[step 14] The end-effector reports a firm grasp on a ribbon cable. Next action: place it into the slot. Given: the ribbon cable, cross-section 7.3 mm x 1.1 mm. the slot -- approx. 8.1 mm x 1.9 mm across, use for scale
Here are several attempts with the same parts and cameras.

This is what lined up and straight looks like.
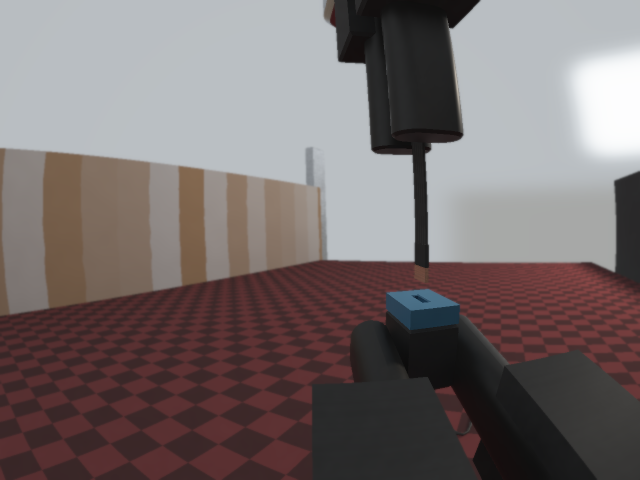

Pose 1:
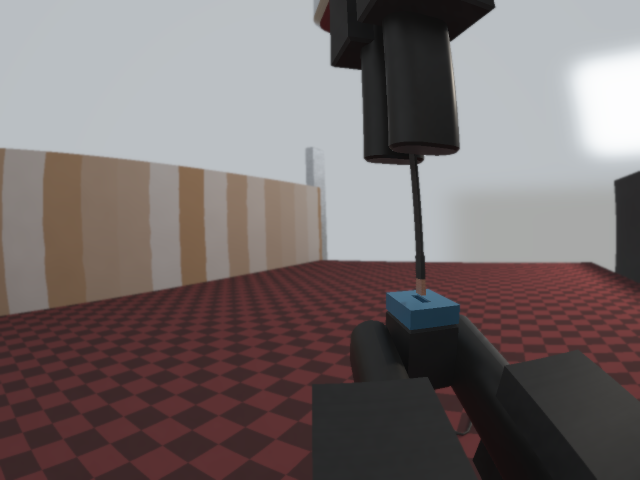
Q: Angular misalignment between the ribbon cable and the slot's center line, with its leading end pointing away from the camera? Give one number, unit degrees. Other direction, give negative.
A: -7
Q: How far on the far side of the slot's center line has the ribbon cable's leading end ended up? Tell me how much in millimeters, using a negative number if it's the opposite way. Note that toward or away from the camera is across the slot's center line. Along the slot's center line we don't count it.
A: -5
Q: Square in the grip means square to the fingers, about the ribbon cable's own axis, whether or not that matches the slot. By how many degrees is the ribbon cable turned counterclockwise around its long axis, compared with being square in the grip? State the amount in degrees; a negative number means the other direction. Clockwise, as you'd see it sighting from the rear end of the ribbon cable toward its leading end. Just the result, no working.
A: -17
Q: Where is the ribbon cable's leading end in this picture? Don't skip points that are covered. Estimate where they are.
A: (420, 294)
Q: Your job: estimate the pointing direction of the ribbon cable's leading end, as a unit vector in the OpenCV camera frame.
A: [0.03, 1.00, -0.06]

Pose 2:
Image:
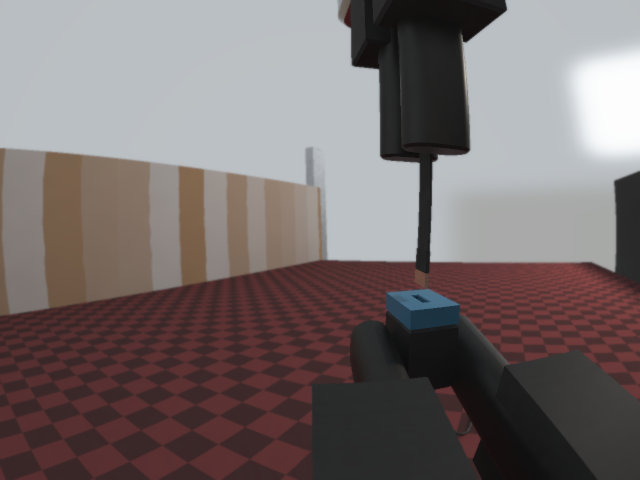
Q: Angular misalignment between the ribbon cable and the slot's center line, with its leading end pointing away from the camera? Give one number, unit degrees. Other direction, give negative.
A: 1
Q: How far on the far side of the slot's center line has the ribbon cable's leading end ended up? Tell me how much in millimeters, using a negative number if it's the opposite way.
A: 5
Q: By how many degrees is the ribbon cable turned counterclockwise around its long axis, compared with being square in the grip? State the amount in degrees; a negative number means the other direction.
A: 0
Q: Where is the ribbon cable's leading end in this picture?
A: (421, 284)
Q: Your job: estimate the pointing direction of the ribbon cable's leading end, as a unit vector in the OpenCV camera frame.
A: [-0.02, 0.99, 0.10]

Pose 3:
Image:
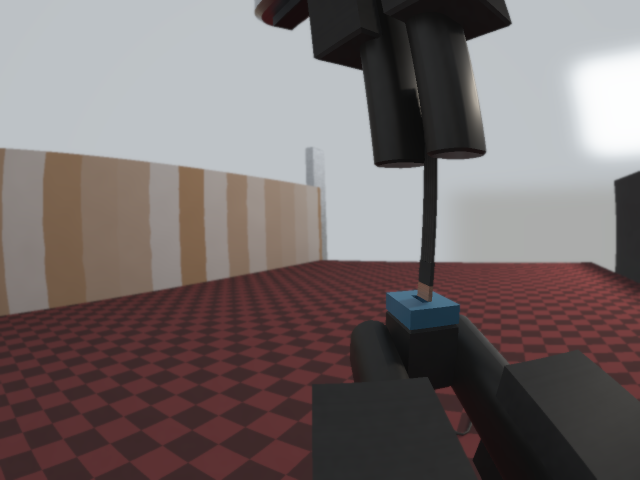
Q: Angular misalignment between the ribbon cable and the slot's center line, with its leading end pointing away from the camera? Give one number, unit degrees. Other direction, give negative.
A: -2
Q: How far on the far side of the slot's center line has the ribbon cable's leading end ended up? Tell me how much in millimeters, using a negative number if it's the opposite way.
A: -2
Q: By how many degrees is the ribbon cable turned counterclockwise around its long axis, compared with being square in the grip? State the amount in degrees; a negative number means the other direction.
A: -29
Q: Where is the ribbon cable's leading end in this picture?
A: (424, 298)
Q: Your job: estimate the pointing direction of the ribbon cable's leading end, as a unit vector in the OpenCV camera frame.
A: [-0.03, 1.00, 0.06]

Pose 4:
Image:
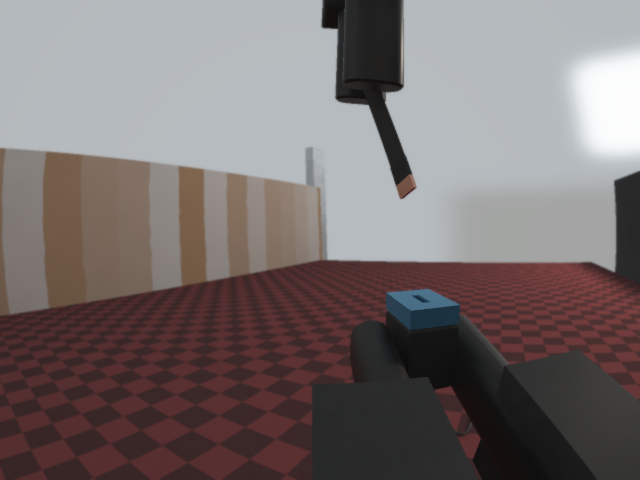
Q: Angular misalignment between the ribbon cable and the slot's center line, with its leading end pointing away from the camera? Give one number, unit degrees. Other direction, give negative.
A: -16
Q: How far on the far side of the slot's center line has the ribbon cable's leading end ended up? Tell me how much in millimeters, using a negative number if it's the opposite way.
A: 3
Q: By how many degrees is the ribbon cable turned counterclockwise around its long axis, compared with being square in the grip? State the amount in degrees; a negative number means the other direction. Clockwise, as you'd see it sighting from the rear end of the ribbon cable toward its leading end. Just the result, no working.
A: 22
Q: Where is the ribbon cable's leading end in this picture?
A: (408, 193)
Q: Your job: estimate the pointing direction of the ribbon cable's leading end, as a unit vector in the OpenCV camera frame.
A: [0.21, 0.94, -0.26]

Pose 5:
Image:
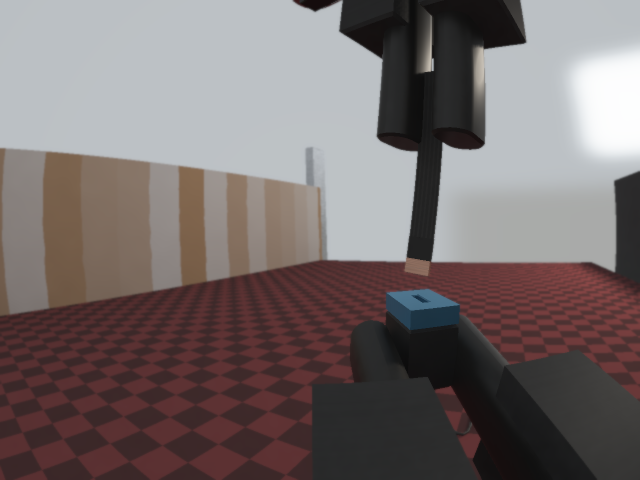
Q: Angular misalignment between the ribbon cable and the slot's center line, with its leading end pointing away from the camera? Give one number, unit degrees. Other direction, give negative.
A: -3
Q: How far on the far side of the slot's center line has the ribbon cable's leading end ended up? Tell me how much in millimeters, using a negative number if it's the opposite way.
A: 2
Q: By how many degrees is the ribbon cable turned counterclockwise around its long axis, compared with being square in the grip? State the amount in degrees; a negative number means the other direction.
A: 5
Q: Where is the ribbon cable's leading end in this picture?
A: (416, 273)
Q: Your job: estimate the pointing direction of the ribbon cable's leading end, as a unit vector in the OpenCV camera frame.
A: [-0.11, 0.99, 0.05]

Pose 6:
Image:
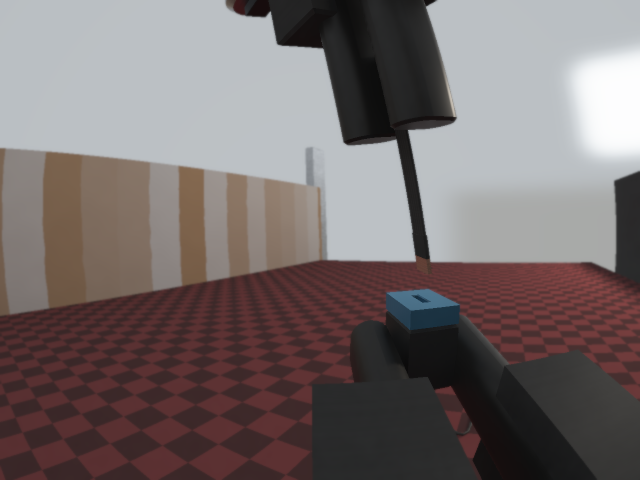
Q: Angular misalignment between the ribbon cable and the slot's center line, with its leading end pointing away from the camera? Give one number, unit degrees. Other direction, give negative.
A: 6
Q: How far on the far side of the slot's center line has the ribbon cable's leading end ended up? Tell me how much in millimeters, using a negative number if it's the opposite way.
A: -2
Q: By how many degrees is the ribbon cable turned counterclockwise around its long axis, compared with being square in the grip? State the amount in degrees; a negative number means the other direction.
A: -25
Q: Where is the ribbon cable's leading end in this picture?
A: (424, 271)
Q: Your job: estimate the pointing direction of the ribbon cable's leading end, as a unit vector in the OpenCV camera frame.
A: [0.19, 0.97, 0.13]
